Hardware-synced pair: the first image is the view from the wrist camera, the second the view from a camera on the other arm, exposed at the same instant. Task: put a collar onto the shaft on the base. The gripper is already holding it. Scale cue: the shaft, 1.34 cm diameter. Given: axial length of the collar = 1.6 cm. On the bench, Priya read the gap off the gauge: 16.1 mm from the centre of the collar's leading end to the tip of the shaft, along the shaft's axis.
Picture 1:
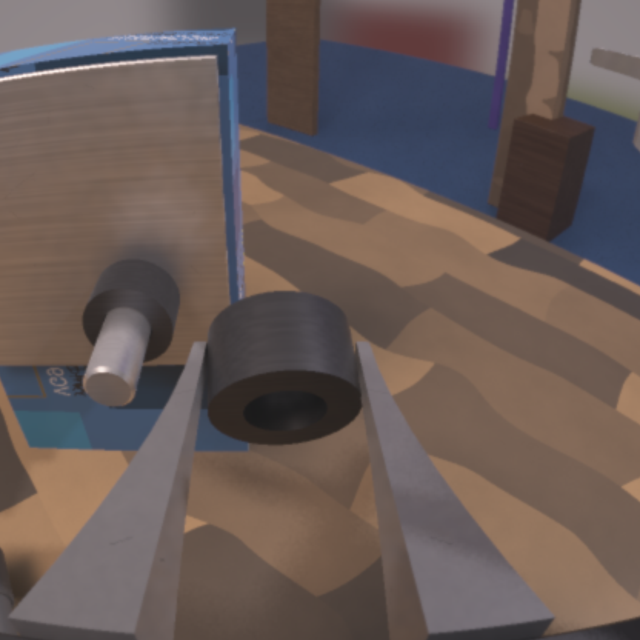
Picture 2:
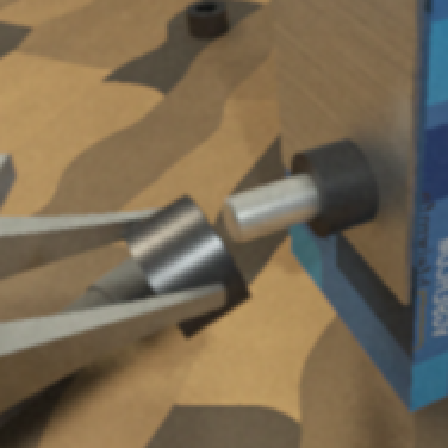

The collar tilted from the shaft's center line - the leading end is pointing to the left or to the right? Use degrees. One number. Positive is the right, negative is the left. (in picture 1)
-7
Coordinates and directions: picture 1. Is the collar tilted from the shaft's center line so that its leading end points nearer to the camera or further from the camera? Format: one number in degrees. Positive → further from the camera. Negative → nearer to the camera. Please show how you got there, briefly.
Leading end at (278, 336)
10 mm back along its center line: (282, 382)
If it were straight, that would be at (279, 372)
The difference has a component of 11.2 px further from the camera
At about 4.43 px/mm, that's 11.2 / 4.43 = 2.5 mm
Its rear end leans asin(2.5 / 10) = 14° that way, so its leading end points nearer to the camera
Answer: -14
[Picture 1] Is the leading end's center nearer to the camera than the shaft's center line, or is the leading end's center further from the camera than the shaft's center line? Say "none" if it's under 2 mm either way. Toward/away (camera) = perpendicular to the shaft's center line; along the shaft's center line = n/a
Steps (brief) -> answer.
Picture 1: leading end at (278, 336), shaft at (108, 389)
Picture 2: leading end at (219, 245), shaft at (229, 221)
Let g be the gap along the axis, d the offset away from picture 1's camera, and s the offset to the right in picture 1
s ≈ 33.4 mm
In picture 1 it looks -18.3 mm out along the axis: 0.72 g + 0.69 d - 0.12 s = -18.3
In picture 2 it looks 3.7 mm out along the axis: 0.97 g + 0.19 d - 0.14 s = 3.7
Solving: g = 16.0 mm, d = -37.4 mm
Answer: nearer
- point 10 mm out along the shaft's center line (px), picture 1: (99, 419)
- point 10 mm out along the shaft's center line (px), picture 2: (195, 232)
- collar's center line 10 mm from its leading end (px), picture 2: (178, 271)
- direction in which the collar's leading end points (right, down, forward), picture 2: [0.82, -0.51, 0.24]
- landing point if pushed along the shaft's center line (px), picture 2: (287, 222)
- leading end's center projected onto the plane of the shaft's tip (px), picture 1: (277, 288)
